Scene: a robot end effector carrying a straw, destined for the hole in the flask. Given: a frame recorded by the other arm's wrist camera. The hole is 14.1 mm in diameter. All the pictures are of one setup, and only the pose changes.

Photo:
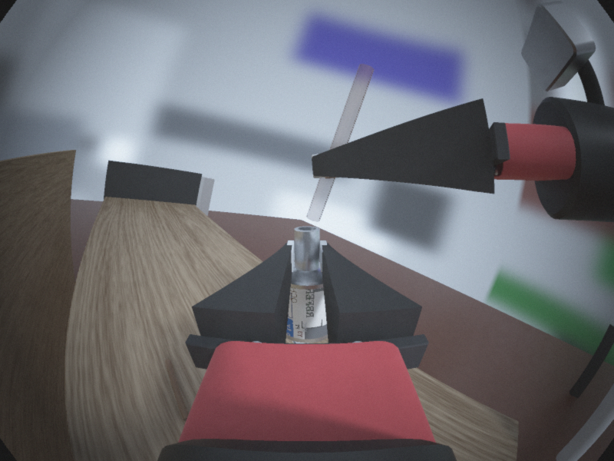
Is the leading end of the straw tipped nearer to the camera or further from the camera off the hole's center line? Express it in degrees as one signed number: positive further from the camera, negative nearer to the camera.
12
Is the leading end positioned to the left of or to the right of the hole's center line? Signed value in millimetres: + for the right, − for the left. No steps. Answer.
4.6
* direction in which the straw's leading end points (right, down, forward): [-0.31, 0.87, 0.39]

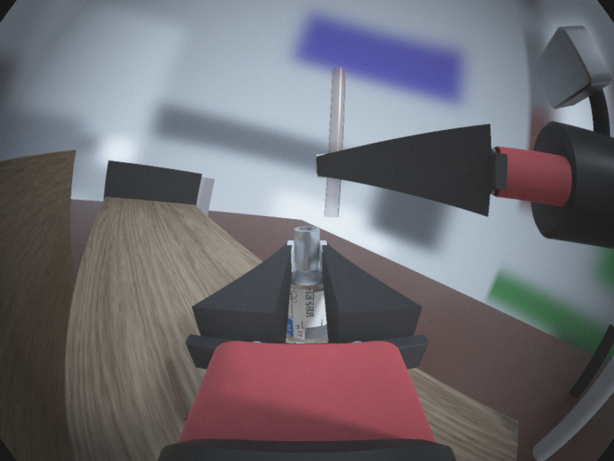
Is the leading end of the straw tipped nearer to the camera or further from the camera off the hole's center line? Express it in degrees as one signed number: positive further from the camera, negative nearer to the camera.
-5
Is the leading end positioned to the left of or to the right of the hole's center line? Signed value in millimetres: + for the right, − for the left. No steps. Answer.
17.9
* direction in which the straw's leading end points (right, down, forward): [-0.07, 0.99, 0.12]

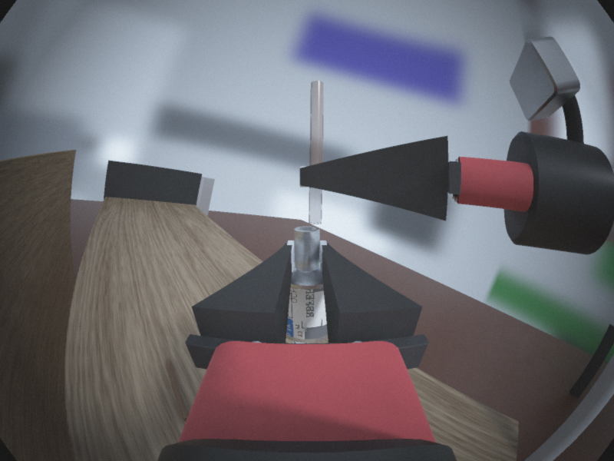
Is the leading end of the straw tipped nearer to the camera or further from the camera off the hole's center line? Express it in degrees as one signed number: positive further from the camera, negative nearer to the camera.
0
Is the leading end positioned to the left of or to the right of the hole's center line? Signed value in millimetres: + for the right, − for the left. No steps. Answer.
6.4
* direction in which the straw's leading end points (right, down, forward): [-0.02, 0.98, 0.21]

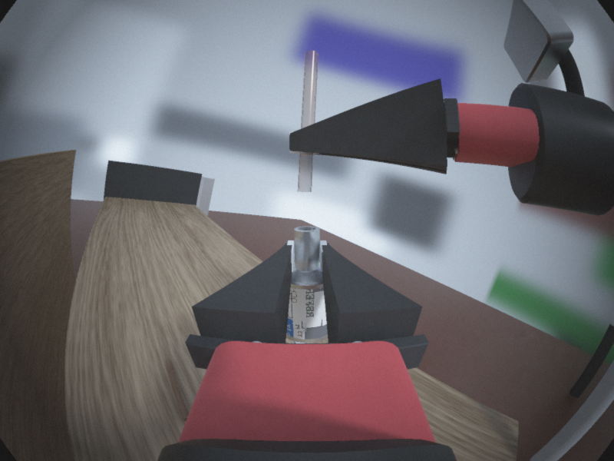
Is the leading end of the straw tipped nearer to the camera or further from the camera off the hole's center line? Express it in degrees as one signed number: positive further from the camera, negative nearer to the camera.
-1
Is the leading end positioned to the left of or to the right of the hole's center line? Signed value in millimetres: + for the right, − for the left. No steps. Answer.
-1.9
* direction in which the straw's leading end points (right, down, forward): [-0.05, 0.98, 0.20]

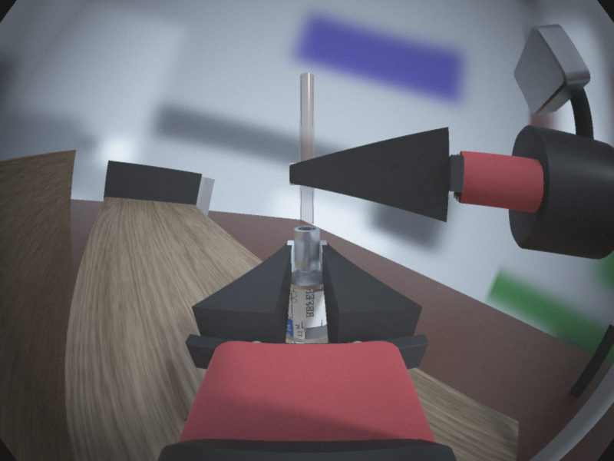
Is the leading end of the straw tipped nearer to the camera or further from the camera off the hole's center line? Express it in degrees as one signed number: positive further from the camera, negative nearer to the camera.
0
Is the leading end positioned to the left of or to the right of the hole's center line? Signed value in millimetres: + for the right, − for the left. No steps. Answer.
0.0
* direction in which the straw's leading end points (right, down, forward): [0.00, 0.98, 0.21]

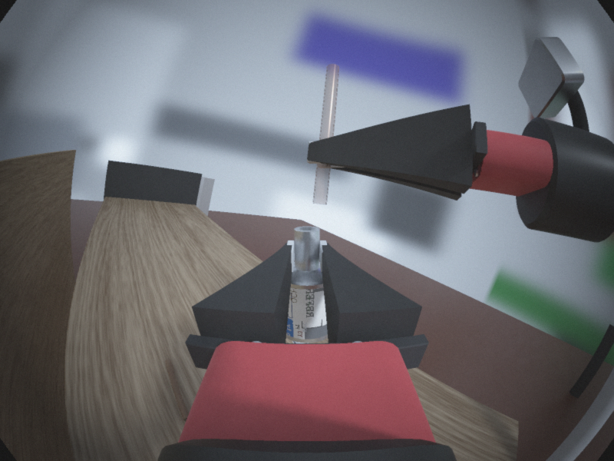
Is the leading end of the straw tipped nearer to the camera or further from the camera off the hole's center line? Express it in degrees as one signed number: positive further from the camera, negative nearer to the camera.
-6
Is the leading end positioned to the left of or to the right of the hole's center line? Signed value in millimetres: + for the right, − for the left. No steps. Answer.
9.4
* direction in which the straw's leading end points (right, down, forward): [-0.10, 0.99, 0.10]

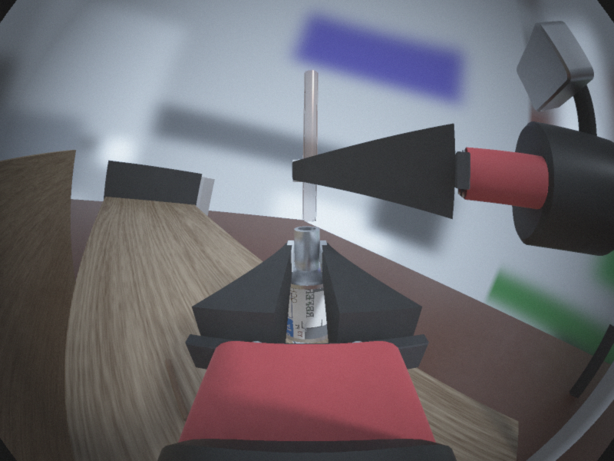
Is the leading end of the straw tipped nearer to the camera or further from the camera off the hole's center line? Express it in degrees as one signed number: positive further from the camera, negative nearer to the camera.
-1
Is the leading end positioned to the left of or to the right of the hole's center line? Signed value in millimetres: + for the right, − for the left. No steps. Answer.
1.7
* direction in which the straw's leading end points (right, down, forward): [-0.01, 0.98, 0.19]

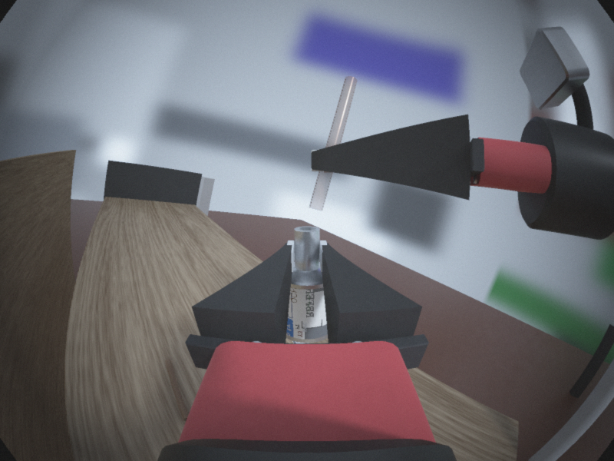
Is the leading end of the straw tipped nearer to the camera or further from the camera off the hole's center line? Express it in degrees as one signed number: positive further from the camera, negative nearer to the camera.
-8
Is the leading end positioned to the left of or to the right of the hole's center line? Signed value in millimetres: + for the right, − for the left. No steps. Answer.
6.5
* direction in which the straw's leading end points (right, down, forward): [-0.27, 0.96, 0.07]
